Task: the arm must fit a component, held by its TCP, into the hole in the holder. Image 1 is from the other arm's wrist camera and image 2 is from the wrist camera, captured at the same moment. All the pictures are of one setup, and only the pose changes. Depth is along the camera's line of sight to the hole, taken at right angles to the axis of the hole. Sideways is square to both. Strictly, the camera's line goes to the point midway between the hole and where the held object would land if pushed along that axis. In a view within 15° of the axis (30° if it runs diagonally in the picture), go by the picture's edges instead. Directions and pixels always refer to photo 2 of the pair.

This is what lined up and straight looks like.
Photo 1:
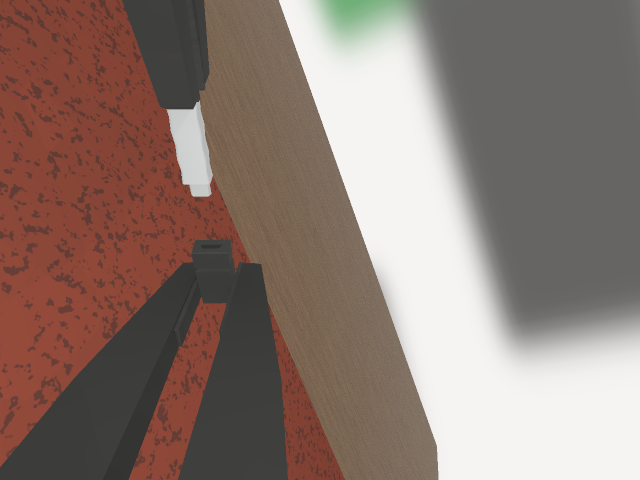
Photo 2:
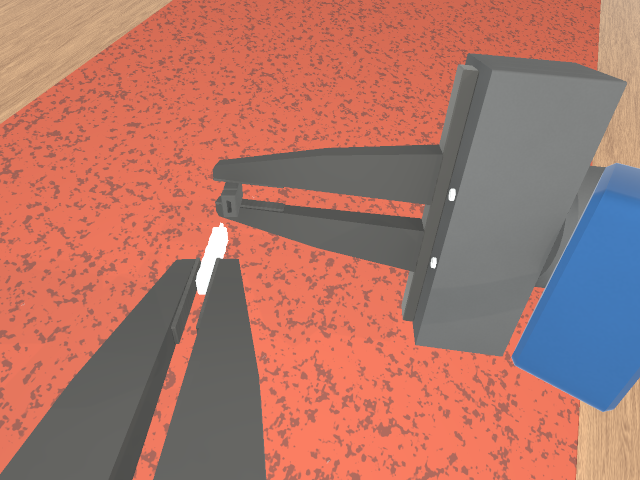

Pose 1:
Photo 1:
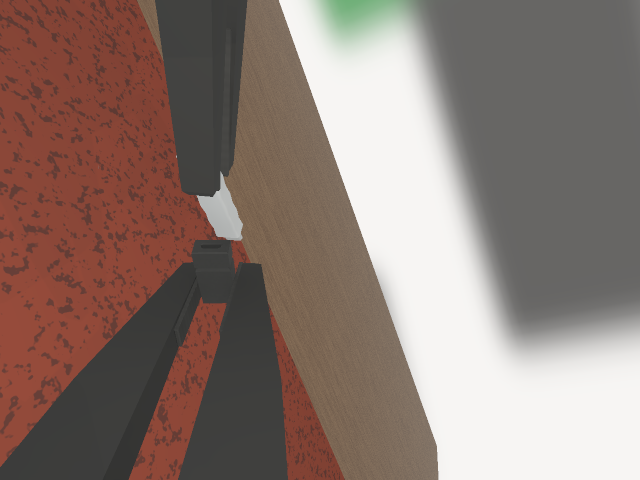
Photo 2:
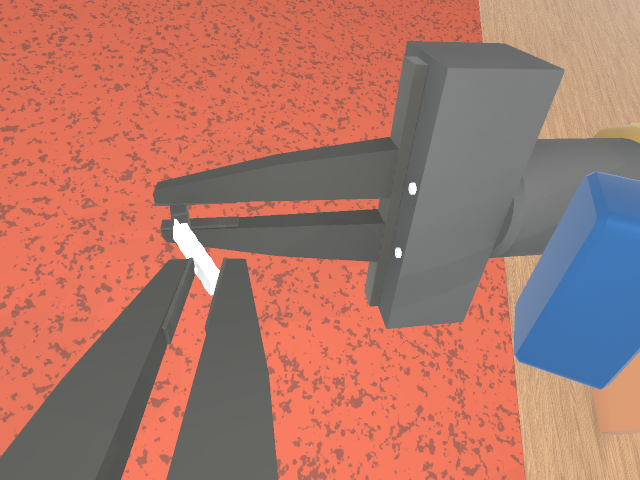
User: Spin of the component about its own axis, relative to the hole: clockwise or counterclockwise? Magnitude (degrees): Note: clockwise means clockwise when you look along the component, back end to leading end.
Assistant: Clockwise, 10.2 deg

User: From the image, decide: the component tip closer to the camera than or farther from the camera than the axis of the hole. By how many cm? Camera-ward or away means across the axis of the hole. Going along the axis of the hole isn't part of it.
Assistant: Closer, 0.6 cm

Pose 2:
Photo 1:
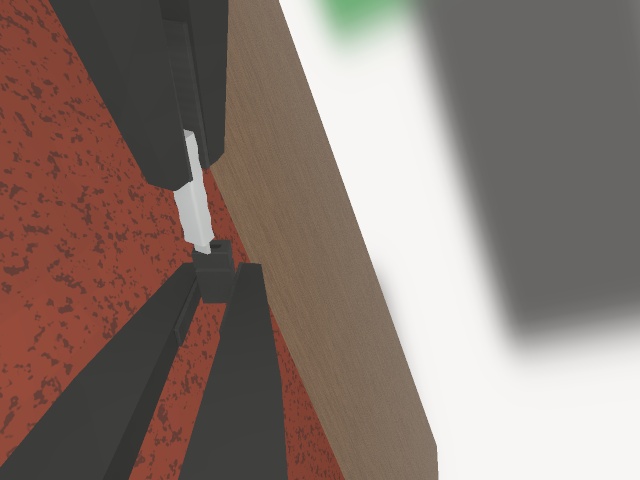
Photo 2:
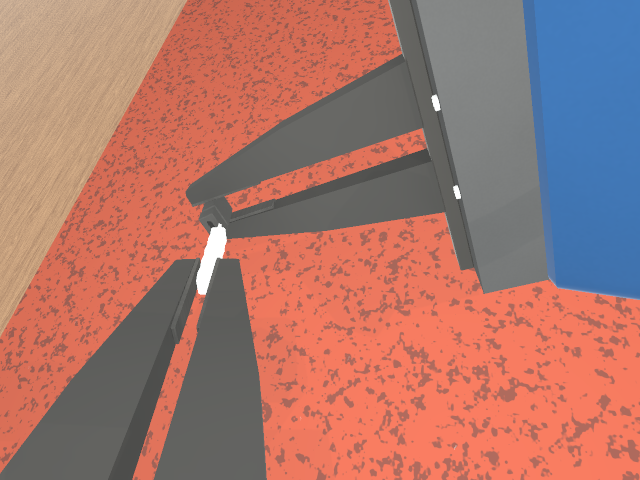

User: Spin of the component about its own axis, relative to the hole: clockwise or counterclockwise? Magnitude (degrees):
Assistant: Clockwise, 25.9 deg

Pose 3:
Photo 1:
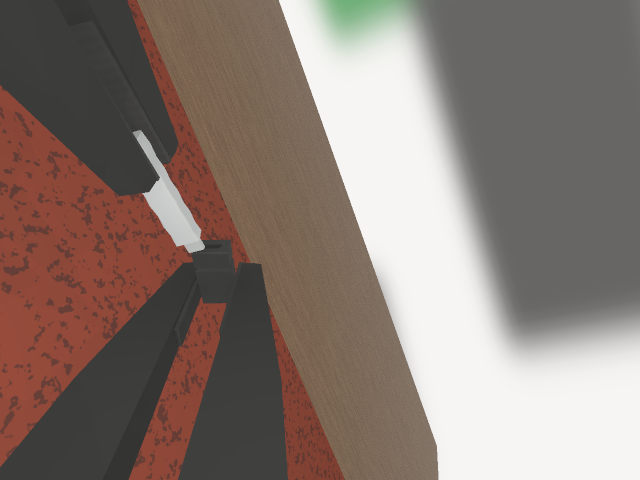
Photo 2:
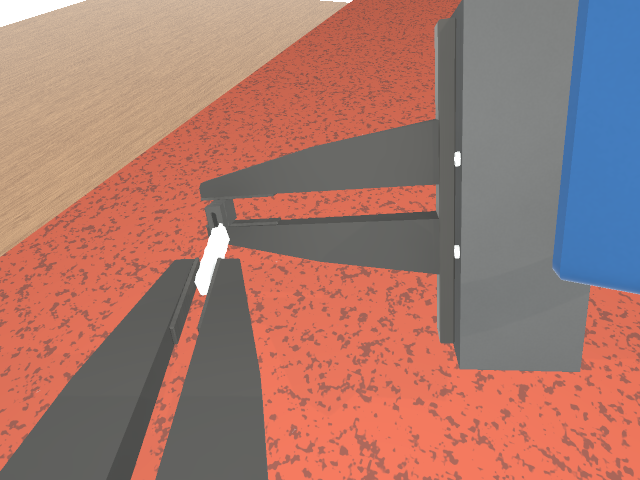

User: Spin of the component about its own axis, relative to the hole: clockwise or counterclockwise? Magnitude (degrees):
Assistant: Counterclockwise, 2.9 deg

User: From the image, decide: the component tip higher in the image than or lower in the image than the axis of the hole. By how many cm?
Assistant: Lower, 0.3 cm

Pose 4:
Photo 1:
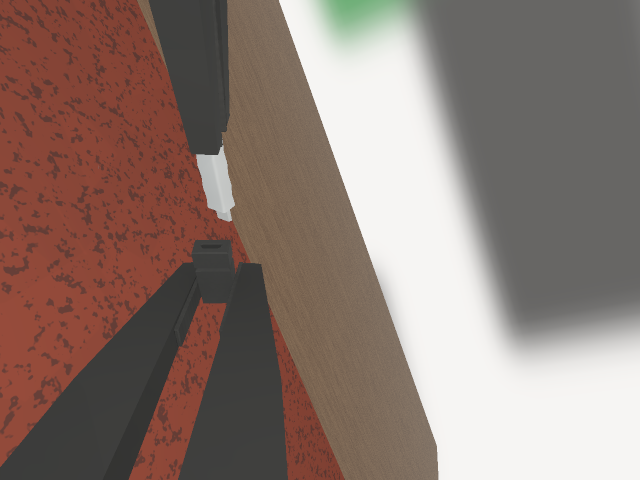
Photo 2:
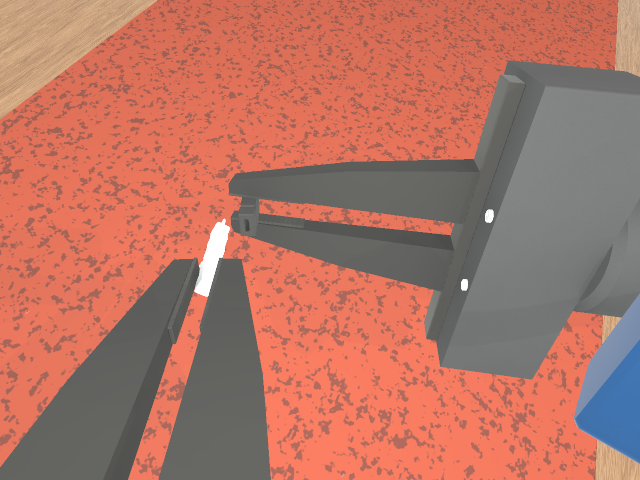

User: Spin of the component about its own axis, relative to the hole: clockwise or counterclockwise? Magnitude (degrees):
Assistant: Clockwise, 31.9 deg

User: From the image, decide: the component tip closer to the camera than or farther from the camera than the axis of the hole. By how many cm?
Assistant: 0.0 cm
